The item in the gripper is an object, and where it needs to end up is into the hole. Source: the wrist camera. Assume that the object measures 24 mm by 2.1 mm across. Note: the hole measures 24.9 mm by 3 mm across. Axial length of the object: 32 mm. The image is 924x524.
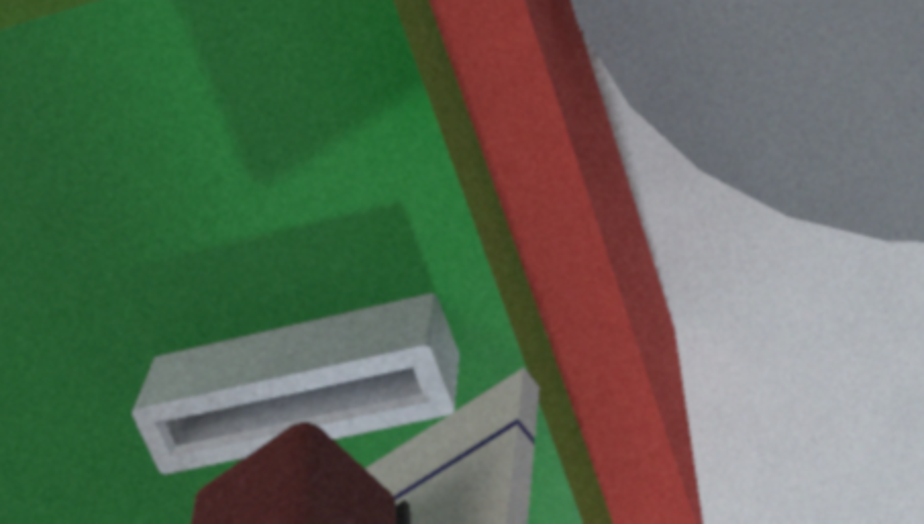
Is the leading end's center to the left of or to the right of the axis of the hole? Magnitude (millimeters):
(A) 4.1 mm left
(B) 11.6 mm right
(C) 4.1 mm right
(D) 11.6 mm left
B

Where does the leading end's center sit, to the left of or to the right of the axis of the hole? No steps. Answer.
right

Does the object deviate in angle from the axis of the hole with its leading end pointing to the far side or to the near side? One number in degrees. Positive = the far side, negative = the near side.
7

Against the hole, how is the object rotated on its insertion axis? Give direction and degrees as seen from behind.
Anticlockwise 21°

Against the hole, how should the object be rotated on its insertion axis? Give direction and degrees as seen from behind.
Clockwise 21°

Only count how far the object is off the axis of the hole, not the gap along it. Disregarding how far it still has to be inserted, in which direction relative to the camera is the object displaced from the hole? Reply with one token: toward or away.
toward

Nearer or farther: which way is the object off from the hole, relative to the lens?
Nearer

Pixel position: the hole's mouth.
(290, 411)

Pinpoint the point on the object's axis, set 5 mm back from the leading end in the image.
(409, 481)

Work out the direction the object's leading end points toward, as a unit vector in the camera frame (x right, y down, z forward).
[0.17, -0.26, 0.95]

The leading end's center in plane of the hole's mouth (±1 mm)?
no

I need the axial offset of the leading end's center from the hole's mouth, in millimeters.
9.6

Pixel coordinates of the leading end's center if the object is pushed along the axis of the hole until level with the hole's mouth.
(426, 378)

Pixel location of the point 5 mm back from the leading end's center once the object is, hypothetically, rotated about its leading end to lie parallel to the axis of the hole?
(412, 489)

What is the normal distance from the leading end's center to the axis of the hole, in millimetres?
13.4
